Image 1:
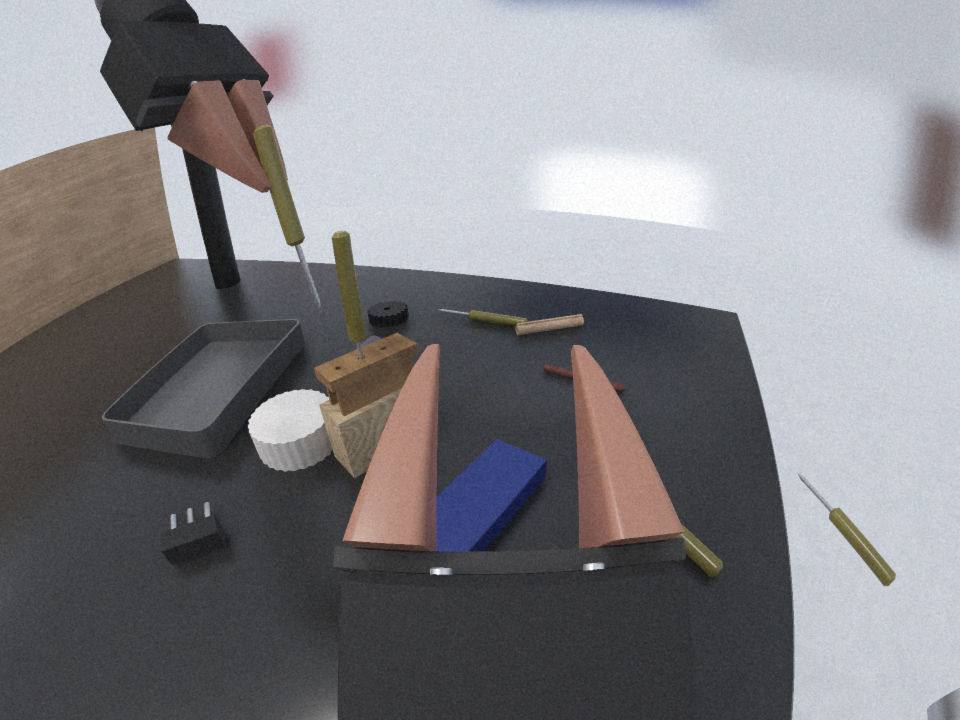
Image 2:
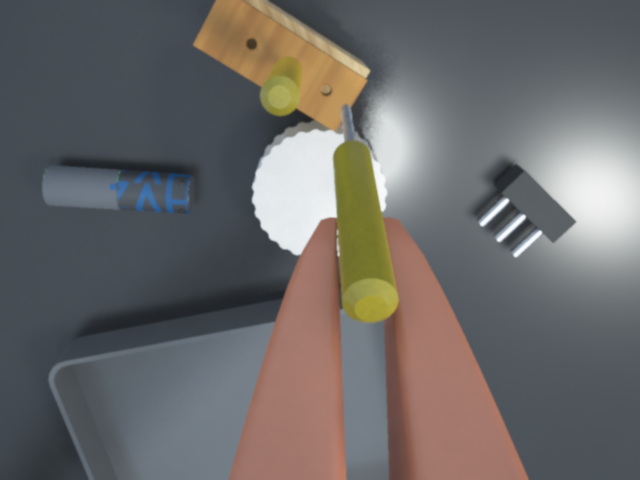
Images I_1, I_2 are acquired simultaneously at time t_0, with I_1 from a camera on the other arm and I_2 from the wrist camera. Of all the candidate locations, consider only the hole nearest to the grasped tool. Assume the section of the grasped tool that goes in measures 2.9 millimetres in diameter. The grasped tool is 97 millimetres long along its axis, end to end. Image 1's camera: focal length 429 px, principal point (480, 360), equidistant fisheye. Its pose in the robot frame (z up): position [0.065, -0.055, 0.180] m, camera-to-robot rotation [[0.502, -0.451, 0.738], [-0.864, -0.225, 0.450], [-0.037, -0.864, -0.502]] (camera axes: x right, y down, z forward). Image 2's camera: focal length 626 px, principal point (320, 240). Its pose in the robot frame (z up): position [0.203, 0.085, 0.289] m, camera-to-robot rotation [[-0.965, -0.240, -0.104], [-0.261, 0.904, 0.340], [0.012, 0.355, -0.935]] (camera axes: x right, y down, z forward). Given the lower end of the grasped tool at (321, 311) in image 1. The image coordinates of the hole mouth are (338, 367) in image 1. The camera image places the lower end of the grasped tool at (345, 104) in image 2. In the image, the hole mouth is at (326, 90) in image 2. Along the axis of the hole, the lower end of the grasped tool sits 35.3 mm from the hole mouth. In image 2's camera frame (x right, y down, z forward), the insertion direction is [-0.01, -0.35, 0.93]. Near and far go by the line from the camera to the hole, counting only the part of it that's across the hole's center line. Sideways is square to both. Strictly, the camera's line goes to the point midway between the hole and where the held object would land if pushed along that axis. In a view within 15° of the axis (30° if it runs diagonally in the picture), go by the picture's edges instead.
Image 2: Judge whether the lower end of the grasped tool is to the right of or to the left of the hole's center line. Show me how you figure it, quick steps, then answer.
Tip at (345, 104), hole at (326, 90)
Gap along the axis ≈ 35.3 mm
Pushed straight in, it lands at (339, 88)
Its miss has a component of 13.7 px to the right
Scale that way ≈ 2.87 px/mm
Offset = 13.7 / 2.87 = 4.8 mm
Final answer: Right

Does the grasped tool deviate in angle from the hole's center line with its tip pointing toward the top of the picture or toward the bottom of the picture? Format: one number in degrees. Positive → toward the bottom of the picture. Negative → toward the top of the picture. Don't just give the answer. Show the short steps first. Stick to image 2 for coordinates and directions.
Tip at (345, 104)
50 mm back along its center line: (354, 180)
If it were straight, that would be at (356, 138)
The difference has a component of 43.4 px toward the bottom of the picture
At about 4.37 px/mm, that's 43.4 / 4.37 = 9.9 mm
Its rear end leans asin(9.9 / 50) = 11° that way, so its tip points toward the top of the picture
Final answer: -11
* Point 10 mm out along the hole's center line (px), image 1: (334, 351)
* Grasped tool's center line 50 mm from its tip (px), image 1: (288, 217)
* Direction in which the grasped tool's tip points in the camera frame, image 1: [0.23, 0.87, 0.44]
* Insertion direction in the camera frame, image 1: [0.04, 0.86, 0.50]
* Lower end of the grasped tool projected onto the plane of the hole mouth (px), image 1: (334, 372)

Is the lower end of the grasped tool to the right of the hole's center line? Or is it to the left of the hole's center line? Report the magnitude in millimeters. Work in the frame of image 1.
Left, 2.4 mm

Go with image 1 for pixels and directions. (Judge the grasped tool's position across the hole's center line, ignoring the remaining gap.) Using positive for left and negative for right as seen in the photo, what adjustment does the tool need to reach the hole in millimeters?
-2.4 mm
